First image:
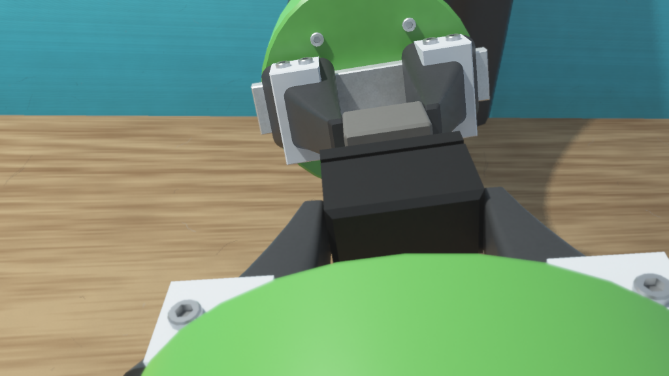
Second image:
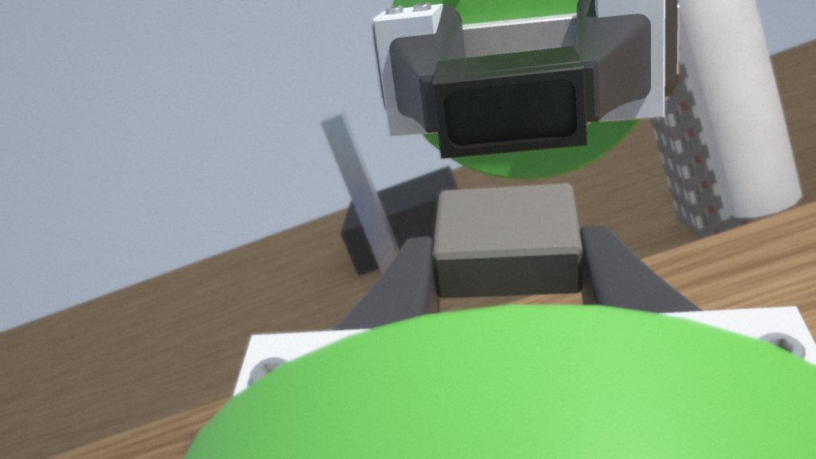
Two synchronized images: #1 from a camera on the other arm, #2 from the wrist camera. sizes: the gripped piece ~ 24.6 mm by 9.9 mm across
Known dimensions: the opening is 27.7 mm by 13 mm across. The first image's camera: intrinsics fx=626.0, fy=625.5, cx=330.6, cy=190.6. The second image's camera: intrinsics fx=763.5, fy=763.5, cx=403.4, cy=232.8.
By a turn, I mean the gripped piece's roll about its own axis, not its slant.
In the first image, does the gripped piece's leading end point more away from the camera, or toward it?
Toward
